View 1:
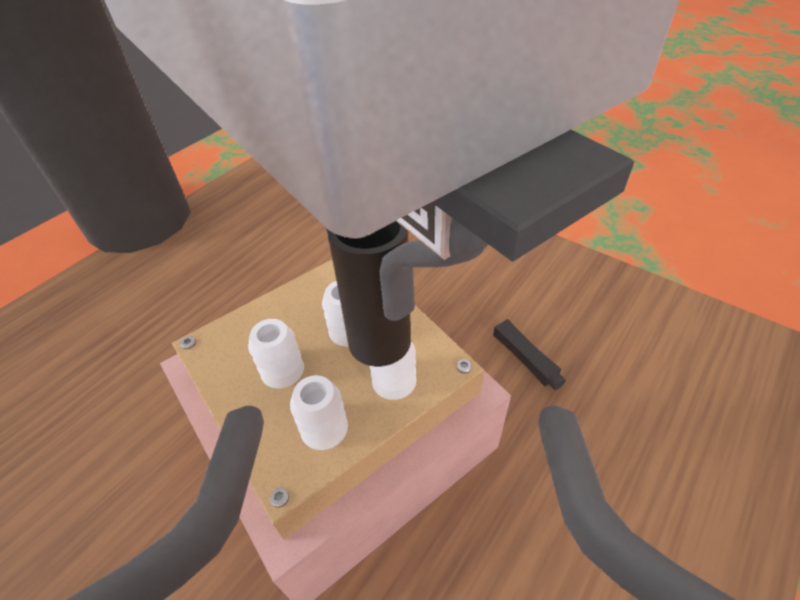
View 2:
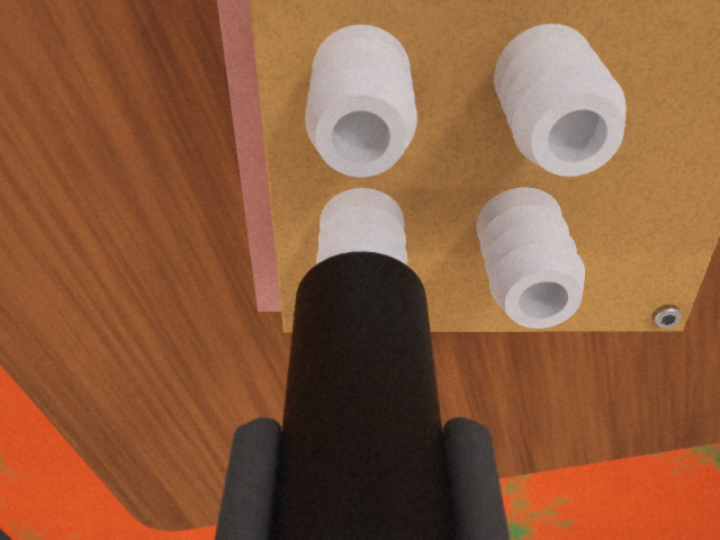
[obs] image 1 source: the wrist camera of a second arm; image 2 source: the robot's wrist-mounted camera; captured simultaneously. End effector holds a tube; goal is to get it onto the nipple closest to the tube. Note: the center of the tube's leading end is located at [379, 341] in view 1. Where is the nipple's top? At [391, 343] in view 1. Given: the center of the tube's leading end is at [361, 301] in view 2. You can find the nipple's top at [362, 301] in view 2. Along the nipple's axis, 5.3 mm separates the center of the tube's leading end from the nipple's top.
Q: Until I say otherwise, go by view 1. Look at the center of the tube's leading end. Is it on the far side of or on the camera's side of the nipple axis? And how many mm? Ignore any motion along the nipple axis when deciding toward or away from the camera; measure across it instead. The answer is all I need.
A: Camera's side, 2.5 mm
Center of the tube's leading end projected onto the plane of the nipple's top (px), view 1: [380, 350]
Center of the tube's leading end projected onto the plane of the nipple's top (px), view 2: [361, 280]
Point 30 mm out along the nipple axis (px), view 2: [362, 447]
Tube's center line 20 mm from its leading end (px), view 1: [375, 300]

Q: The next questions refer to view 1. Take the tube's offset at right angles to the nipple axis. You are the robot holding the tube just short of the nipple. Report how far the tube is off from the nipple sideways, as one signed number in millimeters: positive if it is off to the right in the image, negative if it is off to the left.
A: -3.7 mm

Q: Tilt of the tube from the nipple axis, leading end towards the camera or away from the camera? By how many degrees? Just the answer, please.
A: 0 degrees

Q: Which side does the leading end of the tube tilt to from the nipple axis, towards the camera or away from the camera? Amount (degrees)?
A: 0 degrees
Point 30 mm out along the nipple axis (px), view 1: [386, 282]
